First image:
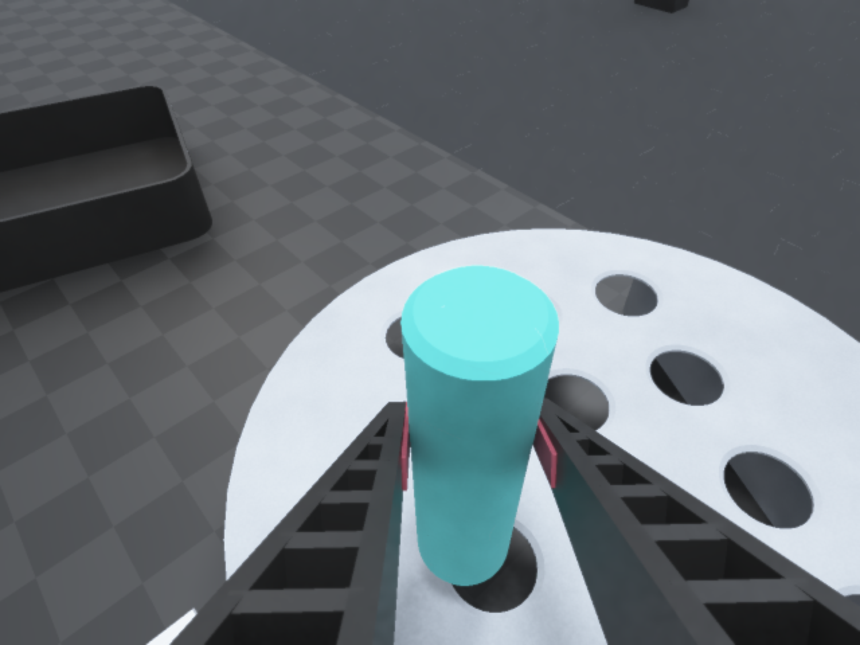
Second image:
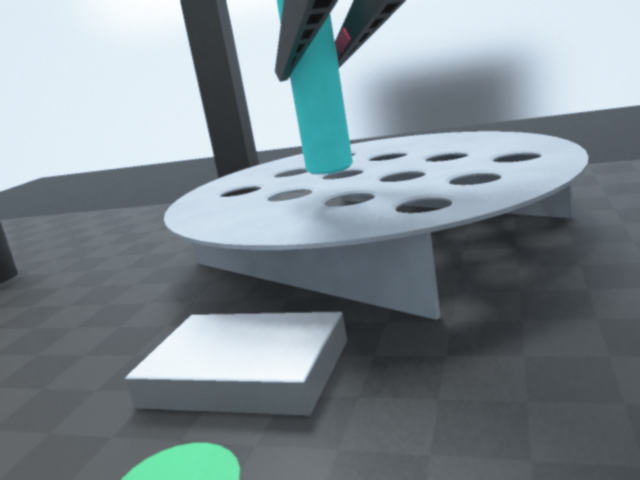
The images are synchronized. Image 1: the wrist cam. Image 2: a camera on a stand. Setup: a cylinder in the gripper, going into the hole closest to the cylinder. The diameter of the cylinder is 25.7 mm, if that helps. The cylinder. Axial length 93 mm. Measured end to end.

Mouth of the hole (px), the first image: [492, 562]
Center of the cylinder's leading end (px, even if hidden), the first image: [462, 540]
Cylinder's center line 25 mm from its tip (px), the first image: [465, 500]
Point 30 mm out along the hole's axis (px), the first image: [499, 520]
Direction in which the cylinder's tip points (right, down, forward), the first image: [0.01, 0.69, 0.73]
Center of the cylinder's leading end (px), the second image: [329, 169]
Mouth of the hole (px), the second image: [349, 197]
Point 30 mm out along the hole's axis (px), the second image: [340, 144]
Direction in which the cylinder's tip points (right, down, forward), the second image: [0.17, 0.94, 0.28]
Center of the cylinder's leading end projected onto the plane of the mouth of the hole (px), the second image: [335, 202]
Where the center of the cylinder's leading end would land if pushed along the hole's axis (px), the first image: [460, 564]
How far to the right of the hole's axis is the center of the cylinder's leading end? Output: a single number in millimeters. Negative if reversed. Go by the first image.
-9.4
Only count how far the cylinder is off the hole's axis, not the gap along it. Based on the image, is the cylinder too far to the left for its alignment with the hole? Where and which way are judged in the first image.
Yes
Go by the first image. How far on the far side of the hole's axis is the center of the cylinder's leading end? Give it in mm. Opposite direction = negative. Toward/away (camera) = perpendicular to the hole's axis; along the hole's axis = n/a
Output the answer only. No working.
-2.6
